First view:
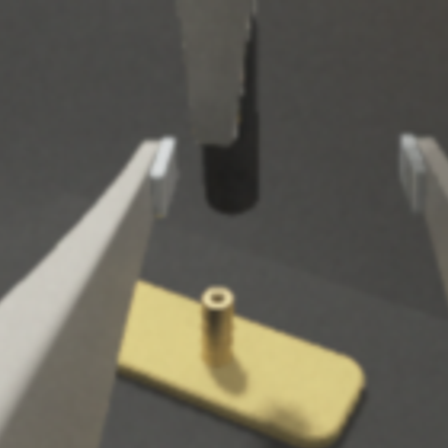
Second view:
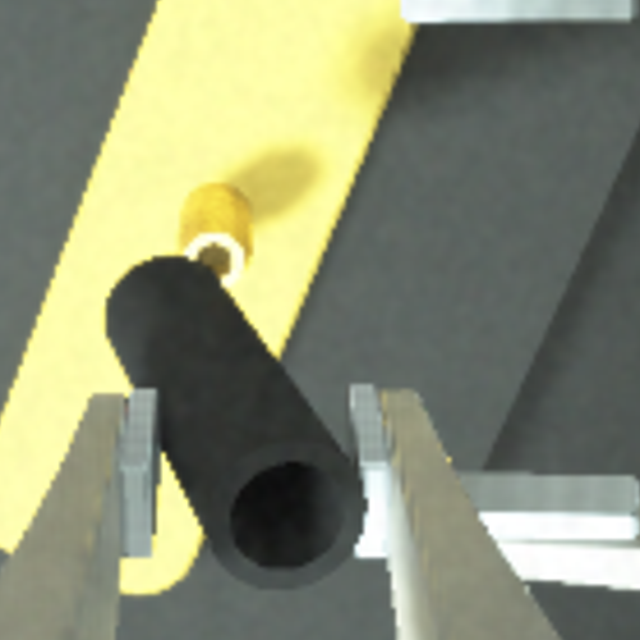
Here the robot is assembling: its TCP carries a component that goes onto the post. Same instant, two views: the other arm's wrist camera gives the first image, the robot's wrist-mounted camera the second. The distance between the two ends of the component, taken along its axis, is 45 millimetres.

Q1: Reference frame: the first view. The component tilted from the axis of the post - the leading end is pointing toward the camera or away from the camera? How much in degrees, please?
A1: away, 13°
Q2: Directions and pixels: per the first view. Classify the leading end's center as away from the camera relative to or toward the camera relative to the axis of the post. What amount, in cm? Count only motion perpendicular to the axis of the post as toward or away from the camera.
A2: away, 0.4 cm
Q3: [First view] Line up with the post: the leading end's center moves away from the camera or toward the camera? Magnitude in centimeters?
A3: toward, 0.4 cm
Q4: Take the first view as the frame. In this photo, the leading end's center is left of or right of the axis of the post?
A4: right
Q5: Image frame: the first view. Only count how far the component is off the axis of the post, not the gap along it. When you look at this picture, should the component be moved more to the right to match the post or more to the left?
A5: left
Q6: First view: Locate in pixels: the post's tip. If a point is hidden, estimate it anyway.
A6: (217, 298)
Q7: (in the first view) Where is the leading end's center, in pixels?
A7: (232, 195)
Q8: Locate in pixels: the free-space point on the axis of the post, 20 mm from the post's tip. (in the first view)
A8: (218, 227)
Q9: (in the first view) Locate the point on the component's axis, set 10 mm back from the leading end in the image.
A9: (230, 163)
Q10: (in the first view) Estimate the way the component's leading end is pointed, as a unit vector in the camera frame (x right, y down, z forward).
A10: [0.00, 0.68, 0.73]
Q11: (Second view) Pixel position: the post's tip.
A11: (214, 261)
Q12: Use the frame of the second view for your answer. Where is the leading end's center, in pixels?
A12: (166, 314)
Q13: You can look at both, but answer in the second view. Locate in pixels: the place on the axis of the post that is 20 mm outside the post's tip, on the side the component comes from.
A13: (211, 321)
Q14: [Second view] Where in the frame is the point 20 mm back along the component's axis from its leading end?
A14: (213, 392)
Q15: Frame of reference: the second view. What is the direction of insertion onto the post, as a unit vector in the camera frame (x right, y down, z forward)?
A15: [0.01, -0.38, 0.92]
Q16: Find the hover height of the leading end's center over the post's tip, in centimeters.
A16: 2.6 cm
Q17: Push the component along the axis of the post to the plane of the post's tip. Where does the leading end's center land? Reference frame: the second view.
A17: (175, 238)
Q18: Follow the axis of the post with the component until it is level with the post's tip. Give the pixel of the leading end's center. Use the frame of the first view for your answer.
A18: (230, 287)
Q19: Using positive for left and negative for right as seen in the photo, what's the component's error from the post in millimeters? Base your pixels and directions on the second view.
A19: +4 mm
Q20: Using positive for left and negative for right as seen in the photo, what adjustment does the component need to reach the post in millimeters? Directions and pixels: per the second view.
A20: -4 mm
